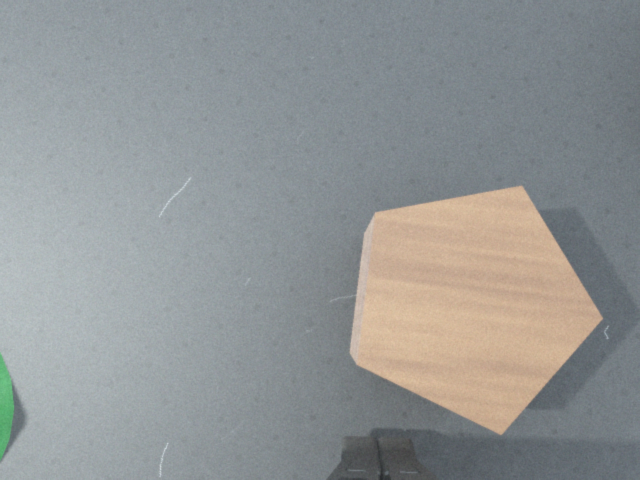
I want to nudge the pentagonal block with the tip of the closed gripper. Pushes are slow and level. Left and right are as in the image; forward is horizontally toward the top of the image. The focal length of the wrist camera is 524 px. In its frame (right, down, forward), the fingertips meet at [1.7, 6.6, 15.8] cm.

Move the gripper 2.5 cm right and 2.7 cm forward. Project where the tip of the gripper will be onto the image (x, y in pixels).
[456, 365]

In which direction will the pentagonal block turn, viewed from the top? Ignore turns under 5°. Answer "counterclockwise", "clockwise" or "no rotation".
counterclockwise
